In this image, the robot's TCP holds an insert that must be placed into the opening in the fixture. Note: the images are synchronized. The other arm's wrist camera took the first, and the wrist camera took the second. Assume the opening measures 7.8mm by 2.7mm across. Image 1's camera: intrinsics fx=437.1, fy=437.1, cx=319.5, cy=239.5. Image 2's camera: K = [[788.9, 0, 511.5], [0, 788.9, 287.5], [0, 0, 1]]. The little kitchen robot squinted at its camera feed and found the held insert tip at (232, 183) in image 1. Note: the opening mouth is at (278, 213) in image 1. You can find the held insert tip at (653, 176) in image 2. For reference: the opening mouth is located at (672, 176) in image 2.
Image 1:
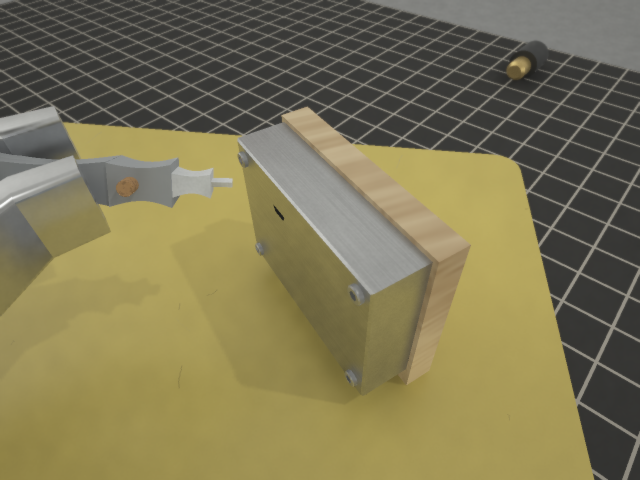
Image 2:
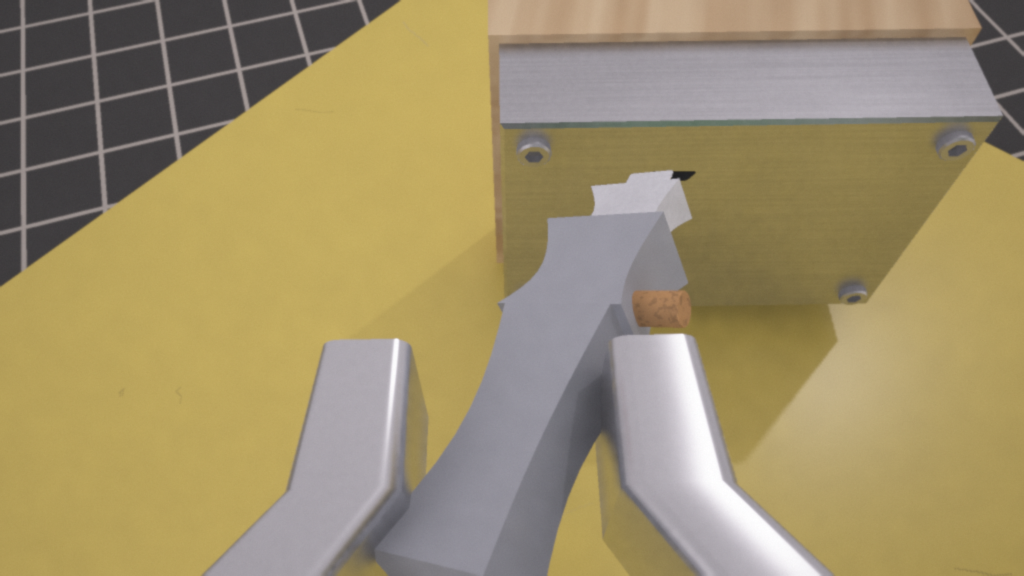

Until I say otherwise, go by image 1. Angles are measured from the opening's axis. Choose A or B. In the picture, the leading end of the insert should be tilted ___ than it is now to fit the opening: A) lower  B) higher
B
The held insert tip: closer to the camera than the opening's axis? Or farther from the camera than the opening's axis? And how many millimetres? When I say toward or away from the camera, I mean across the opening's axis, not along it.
4.2 mm closer
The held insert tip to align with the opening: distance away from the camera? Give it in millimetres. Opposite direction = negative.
4.2
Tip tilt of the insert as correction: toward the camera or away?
As correction, the tip should be tilted 13° away from the camera.
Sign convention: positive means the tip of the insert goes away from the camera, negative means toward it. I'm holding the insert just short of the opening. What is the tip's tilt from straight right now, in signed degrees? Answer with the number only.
-13
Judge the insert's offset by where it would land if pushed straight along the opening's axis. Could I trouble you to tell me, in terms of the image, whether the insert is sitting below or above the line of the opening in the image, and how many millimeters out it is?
Above, 14.6 mm
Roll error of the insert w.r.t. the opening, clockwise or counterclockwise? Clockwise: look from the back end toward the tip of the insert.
Counterclockwise
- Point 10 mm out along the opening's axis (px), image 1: (251, 224)
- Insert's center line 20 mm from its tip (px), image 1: (165, 181)
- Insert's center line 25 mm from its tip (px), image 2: (597, 289)
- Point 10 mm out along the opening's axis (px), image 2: (679, 222)
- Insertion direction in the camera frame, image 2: [-0.02, -0.85, 0.53]
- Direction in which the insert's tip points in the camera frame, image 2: [0.40, -0.68, 0.61]
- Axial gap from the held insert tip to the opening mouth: 11.5 mm
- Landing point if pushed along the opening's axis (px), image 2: (645, 121)
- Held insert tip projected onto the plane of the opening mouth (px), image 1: (265, 170)
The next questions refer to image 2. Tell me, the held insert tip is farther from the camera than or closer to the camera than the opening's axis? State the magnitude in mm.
14.8 mm closer
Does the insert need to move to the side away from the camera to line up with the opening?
Yes
